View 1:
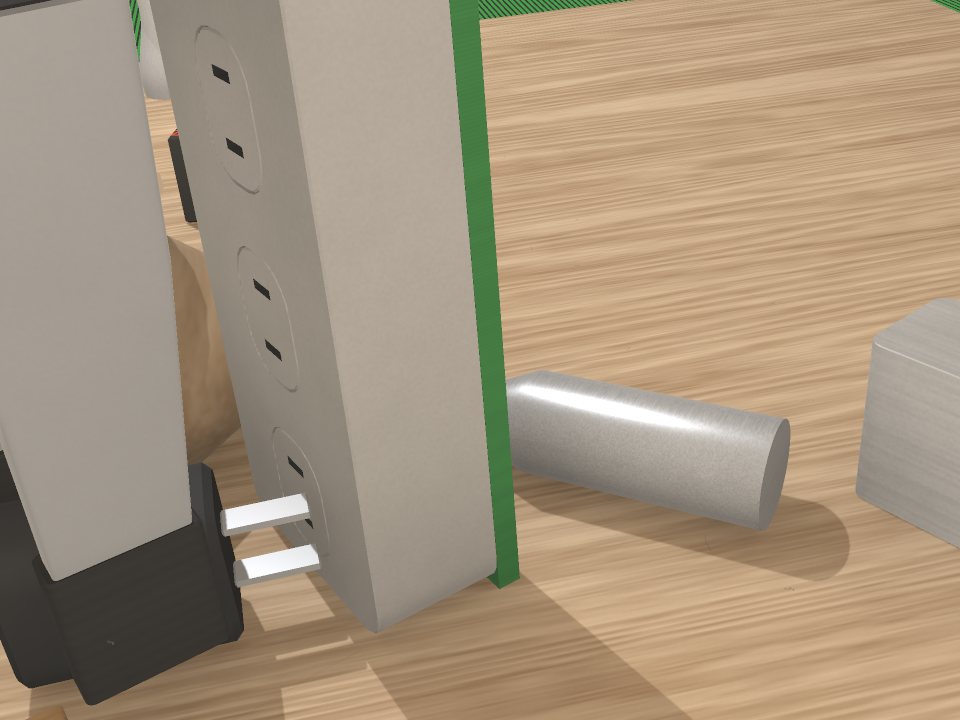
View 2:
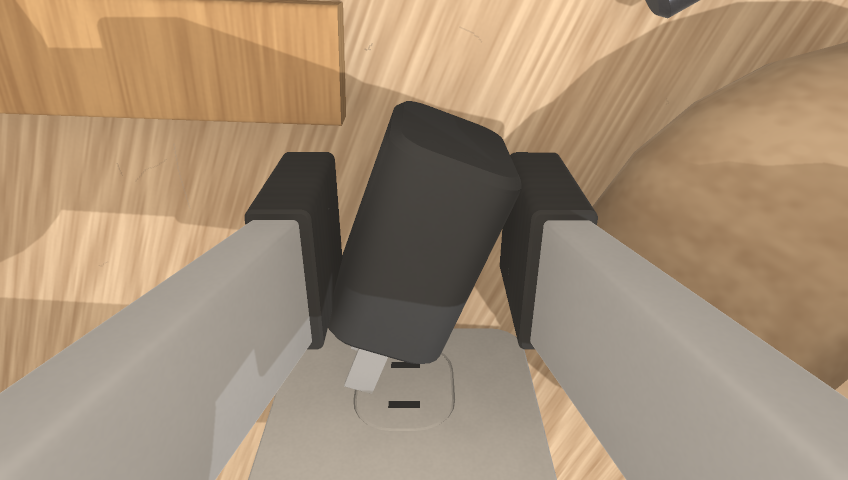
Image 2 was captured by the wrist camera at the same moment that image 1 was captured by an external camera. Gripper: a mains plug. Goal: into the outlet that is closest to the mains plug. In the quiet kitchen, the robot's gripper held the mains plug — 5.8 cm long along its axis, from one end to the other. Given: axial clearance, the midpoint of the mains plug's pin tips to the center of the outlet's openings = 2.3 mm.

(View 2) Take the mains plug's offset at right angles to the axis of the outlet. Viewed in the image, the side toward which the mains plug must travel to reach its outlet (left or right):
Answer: Right
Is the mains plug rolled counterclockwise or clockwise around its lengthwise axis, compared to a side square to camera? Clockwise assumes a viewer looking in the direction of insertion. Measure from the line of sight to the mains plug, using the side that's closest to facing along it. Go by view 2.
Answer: counterclockwise
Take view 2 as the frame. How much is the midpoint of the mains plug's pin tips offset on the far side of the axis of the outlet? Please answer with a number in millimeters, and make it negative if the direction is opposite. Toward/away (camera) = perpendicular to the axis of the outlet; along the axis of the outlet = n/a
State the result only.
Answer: 3.1
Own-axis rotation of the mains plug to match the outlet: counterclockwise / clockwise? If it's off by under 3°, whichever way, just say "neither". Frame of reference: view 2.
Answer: neither
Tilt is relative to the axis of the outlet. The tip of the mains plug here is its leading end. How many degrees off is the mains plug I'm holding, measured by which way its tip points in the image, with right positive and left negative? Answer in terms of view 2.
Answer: -20°
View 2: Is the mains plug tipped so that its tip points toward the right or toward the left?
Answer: Its tip points toward the left.
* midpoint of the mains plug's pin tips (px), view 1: x=314, y=530
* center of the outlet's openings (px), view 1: x=300, y=492
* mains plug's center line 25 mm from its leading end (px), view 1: x=185, y=558
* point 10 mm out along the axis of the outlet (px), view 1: x=254, y=512
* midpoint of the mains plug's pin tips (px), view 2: x=360, y=369
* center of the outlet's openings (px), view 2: x=404, y=383
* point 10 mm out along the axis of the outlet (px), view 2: x=404, y=348
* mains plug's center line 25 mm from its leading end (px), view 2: x=397, y=281
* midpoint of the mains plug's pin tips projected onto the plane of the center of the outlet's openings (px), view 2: x=361, y=377
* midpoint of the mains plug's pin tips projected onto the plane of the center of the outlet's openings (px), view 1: x=325, y=525
